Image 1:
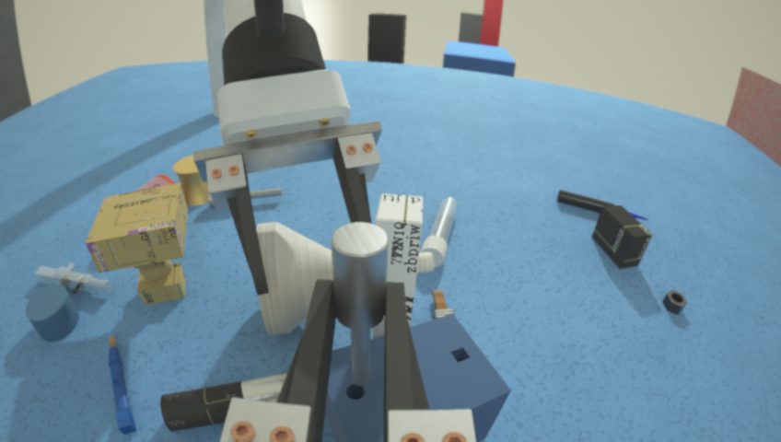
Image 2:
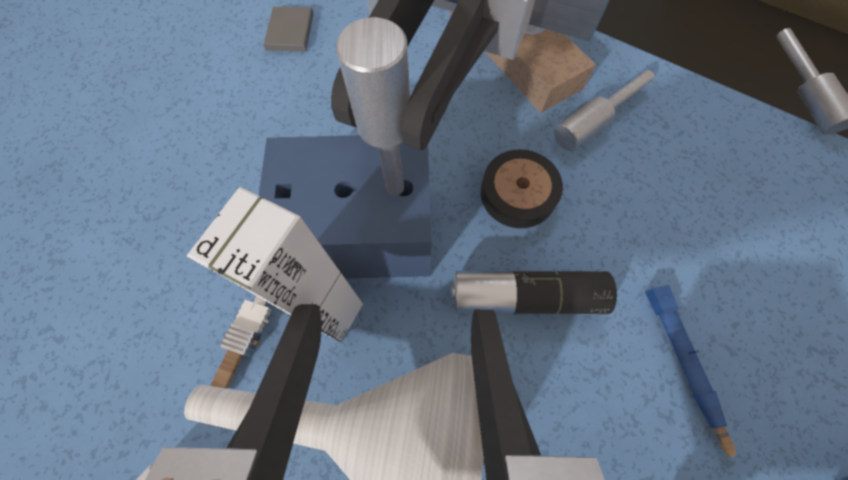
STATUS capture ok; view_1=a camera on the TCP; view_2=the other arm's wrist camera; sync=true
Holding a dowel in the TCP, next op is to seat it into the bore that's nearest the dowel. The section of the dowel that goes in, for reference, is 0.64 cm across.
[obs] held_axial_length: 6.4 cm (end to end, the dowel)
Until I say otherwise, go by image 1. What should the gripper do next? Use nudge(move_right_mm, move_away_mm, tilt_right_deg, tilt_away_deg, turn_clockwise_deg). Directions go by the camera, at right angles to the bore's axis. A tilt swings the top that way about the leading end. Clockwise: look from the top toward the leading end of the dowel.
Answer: nudge(-2.2, -2.9, 0, -1, 0)
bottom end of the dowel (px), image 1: (361, 378)
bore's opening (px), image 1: (355, 391)
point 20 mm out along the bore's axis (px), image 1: (354, 360)
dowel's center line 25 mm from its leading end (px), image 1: (360, 335)
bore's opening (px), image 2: (404, 188)
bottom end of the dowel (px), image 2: (395, 187)
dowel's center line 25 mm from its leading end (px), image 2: (388, 148)
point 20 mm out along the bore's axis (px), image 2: (400, 158)
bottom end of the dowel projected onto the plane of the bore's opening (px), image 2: (395, 193)
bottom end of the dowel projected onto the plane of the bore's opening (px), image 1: (361, 385)
